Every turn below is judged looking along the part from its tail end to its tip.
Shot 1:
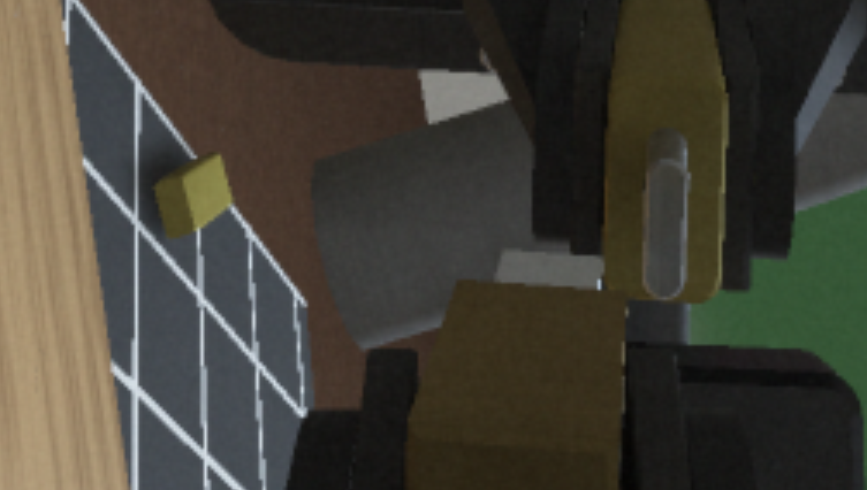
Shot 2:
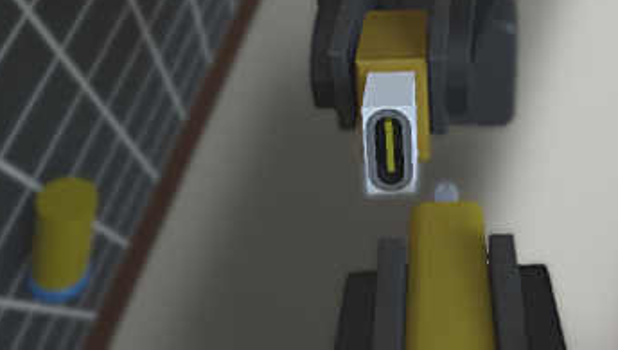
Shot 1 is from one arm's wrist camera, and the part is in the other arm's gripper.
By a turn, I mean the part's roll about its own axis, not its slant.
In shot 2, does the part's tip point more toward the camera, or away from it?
Away
